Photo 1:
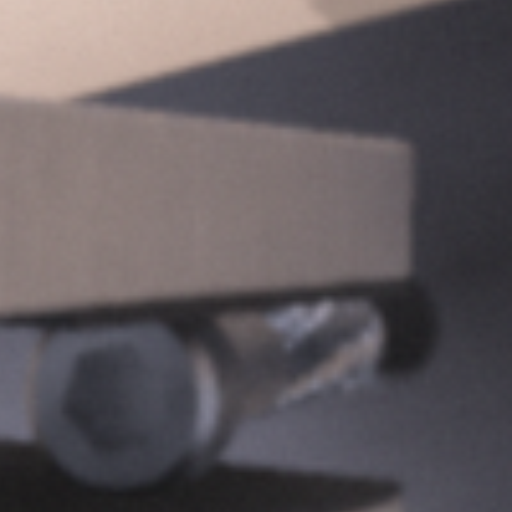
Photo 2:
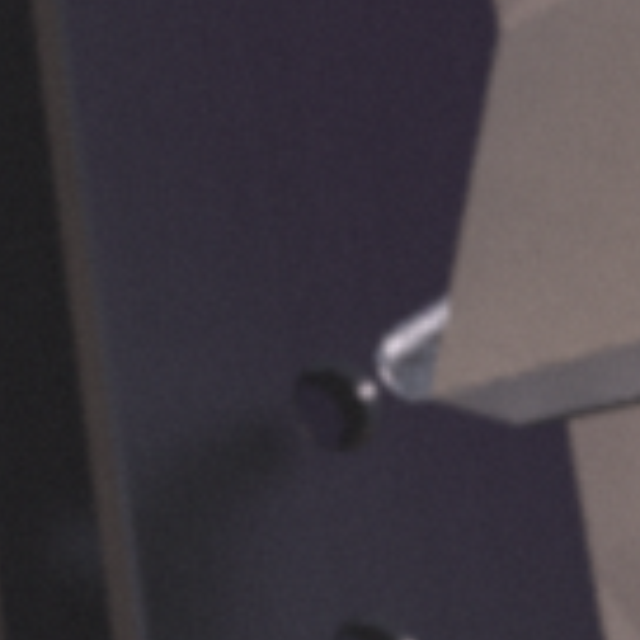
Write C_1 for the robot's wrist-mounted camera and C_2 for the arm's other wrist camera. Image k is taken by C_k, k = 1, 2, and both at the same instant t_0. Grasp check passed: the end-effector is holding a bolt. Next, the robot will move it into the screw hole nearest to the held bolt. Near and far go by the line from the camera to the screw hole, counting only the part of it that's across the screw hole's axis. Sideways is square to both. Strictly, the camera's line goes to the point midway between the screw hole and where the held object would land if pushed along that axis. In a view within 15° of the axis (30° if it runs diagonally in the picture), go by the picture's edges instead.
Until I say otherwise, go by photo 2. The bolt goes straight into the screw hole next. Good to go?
Yes. It's lined up and straight, so guide it straight in.
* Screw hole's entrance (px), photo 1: (381, 327)
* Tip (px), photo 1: (337, 337)
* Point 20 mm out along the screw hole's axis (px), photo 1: (277, 356)
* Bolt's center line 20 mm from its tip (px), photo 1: (216, 370)
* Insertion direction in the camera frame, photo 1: [0.38, 0.02, 0.93]
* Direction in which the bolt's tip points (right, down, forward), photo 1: [0.38, 0.02, 0.93]
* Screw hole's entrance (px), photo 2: (336, 405)
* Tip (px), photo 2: (411, 364)
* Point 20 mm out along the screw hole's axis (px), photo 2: (524, 298)
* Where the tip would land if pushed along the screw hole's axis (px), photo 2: (335, 407)
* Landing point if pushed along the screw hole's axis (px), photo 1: (378, 326)
